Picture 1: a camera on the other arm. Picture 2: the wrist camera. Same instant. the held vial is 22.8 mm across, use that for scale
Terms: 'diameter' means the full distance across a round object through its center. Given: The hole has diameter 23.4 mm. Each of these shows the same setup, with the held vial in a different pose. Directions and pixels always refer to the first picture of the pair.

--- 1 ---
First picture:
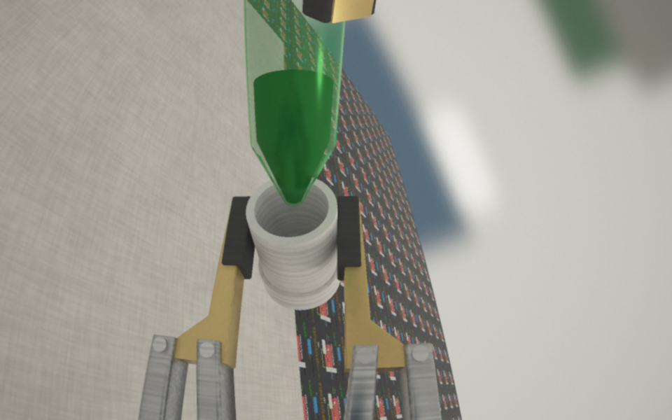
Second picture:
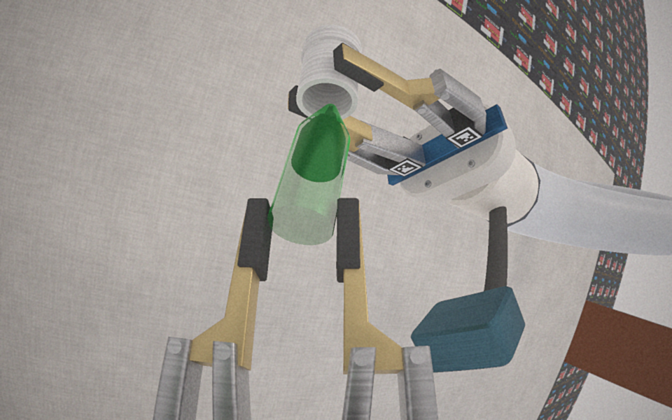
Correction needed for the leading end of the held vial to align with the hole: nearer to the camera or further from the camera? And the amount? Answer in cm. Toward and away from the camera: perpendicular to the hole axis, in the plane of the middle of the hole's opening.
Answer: Further, 0.18 cm

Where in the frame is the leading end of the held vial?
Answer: (293, 200)

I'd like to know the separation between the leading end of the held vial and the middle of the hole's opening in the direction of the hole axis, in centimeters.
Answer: 0.46 cm

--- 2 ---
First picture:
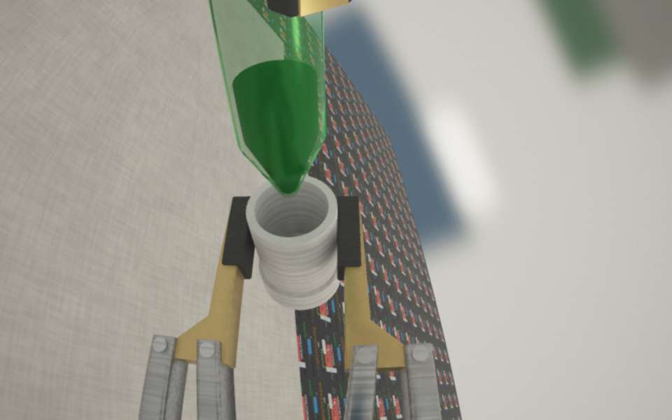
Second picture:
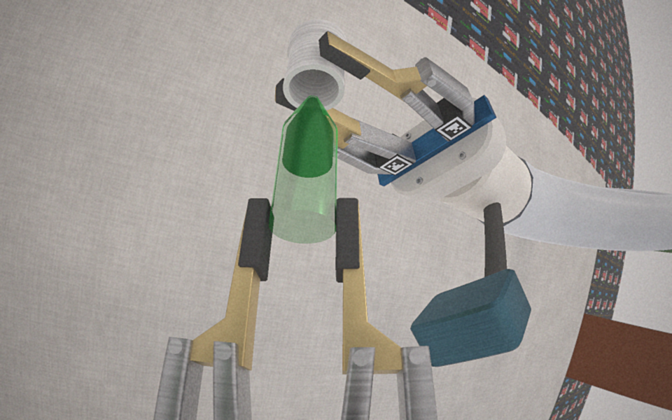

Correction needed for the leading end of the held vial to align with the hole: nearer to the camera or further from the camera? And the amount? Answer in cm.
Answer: 0.00 cm

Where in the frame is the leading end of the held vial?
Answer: (288, 189)

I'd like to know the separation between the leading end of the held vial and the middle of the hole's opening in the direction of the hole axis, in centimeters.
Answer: 0.77 cm

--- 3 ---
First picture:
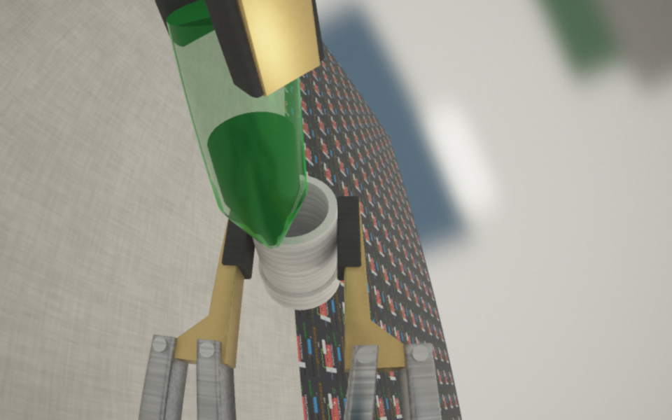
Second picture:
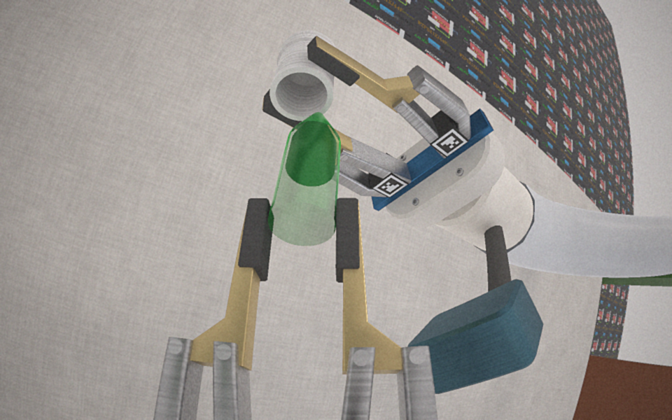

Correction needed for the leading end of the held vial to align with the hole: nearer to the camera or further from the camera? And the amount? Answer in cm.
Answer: Further, 1.17 cm

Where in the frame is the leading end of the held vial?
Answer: (272, 240)

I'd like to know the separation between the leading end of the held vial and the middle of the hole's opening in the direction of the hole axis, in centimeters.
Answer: 0.03 cm

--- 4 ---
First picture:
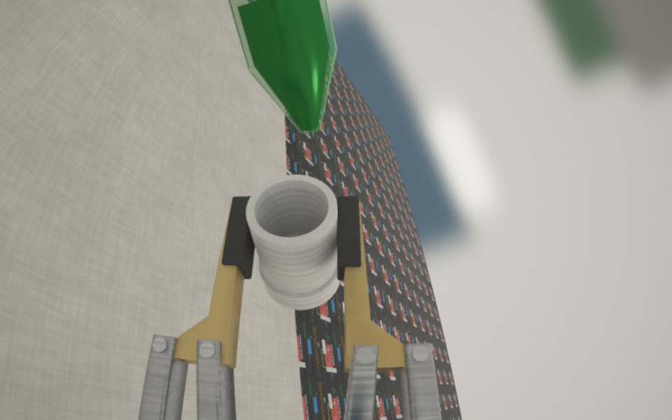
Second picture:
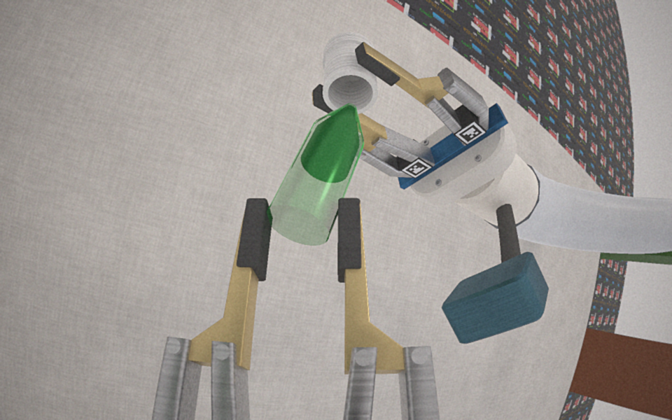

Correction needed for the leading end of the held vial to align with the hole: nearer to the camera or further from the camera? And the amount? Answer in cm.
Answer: Nearer, 0.55 cm

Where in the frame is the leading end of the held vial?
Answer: (310, 129)

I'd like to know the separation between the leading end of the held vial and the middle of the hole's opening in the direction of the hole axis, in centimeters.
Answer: 2.48 cm

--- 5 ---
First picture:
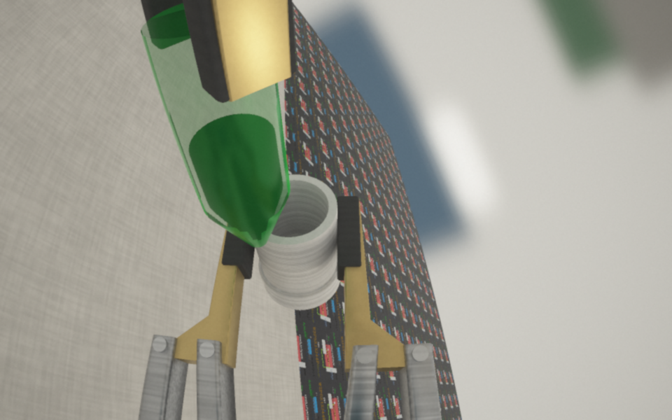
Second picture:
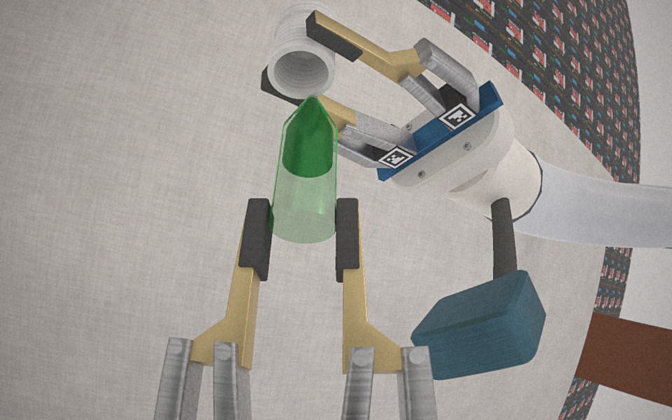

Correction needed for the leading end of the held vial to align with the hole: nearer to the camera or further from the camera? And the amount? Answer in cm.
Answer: Further, 0.99 cm

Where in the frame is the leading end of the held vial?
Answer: (258, 239)

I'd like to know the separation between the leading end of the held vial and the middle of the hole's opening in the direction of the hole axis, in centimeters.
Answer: 0.01 cm
